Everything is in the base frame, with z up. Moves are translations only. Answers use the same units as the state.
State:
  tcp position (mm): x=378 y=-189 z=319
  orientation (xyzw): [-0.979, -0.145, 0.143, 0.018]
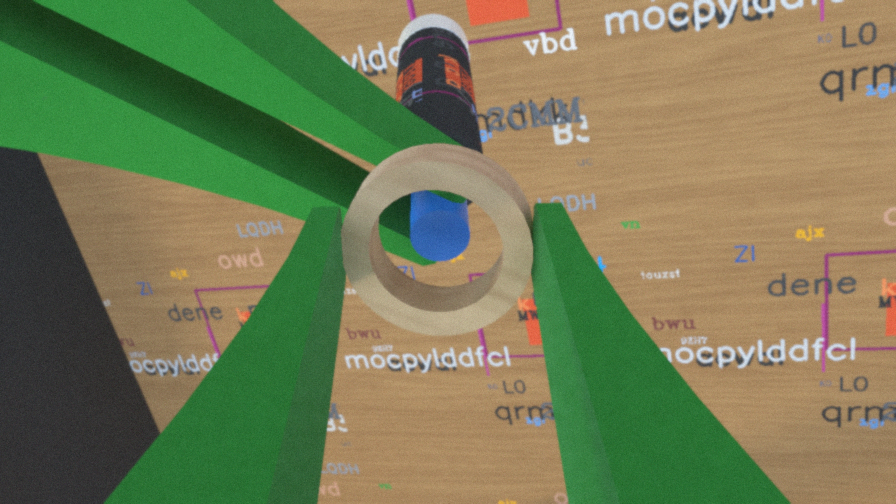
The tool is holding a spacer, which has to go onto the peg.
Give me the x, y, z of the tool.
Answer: x=378 y=-189 z=319
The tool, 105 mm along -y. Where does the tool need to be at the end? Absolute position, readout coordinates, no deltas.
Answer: x=378 y=-294 z=319
